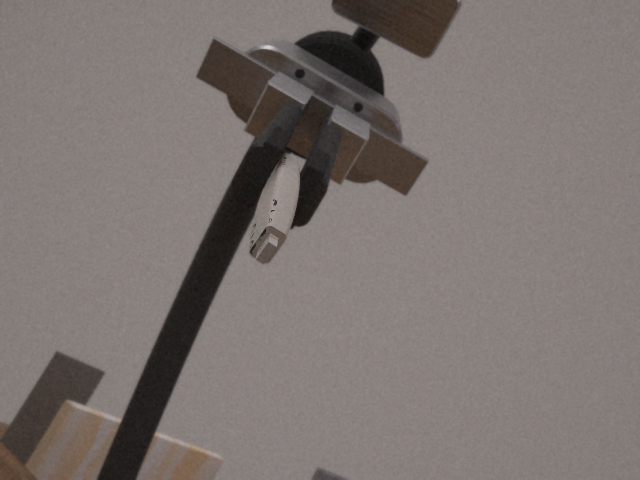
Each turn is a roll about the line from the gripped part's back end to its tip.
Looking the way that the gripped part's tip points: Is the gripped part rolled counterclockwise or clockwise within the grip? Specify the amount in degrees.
Counterclockwise, 5 degrees

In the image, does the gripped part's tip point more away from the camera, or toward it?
Toward
